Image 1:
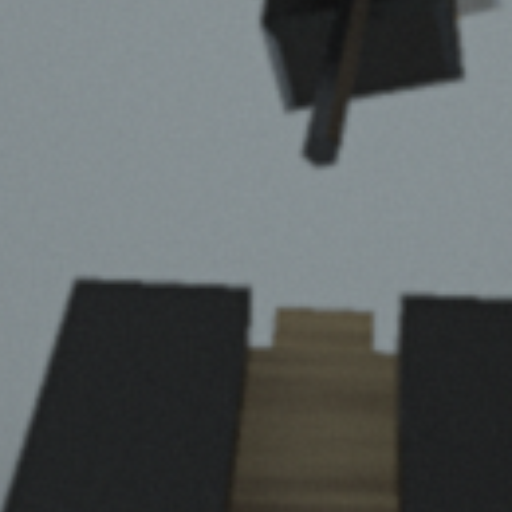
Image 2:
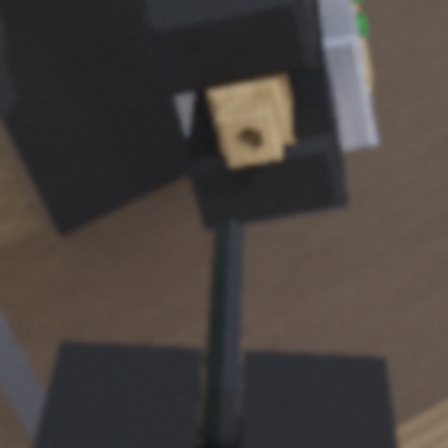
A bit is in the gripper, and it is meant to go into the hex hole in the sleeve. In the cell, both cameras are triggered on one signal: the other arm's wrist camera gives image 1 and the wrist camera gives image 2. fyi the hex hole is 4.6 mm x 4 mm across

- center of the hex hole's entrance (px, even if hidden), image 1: (323, 341)
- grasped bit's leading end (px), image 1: (320, 153)
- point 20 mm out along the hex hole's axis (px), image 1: (331, 200)
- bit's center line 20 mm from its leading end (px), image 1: (342, 51)
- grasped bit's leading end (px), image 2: (229, 230)
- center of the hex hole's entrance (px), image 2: (249, 140)
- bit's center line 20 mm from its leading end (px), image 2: (223, 344)
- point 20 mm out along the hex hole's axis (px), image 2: (247, 214)
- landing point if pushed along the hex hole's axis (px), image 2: (234, 134)
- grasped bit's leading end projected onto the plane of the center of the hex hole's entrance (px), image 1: (308, 322)

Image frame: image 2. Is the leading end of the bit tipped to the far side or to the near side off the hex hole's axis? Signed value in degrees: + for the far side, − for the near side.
-5

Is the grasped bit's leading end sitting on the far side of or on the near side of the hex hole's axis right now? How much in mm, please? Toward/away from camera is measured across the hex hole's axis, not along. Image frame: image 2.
near side, 1 mm

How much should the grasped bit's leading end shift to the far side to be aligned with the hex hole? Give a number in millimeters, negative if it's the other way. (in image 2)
1

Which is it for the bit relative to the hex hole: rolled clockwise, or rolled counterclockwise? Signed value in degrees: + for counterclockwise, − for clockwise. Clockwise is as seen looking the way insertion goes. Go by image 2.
-18

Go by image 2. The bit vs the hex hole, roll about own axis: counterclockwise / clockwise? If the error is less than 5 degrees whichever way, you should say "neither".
clockwise

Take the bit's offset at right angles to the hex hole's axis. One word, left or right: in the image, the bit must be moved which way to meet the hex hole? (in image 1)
right
